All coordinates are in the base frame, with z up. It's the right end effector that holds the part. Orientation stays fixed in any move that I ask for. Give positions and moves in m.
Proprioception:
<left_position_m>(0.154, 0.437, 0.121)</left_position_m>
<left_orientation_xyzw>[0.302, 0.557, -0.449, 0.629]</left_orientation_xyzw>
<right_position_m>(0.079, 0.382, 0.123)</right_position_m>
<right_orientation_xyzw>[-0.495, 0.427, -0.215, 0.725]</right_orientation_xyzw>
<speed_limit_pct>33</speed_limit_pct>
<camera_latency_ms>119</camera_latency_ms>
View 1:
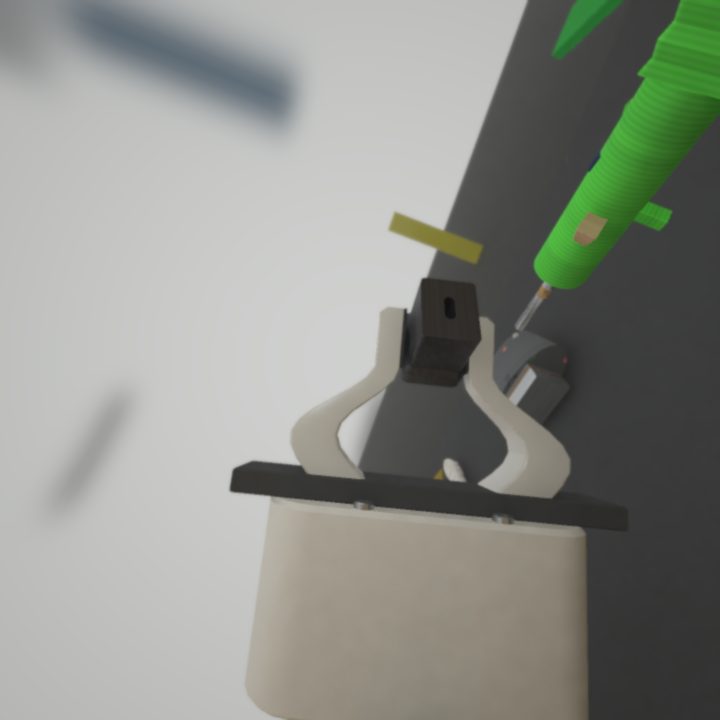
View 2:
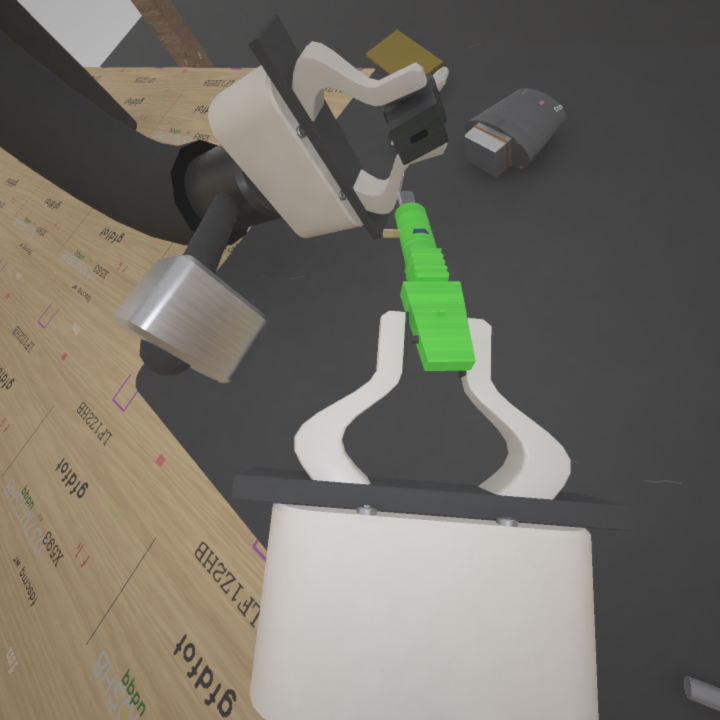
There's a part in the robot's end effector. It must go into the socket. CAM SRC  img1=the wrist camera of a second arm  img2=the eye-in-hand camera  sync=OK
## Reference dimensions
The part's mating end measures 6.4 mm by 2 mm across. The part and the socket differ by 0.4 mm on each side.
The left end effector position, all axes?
(0.154, 0.437, 0.121)

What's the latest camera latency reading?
119 ms

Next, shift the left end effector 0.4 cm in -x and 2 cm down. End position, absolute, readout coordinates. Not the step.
(0.150, 0.437, 0.101)
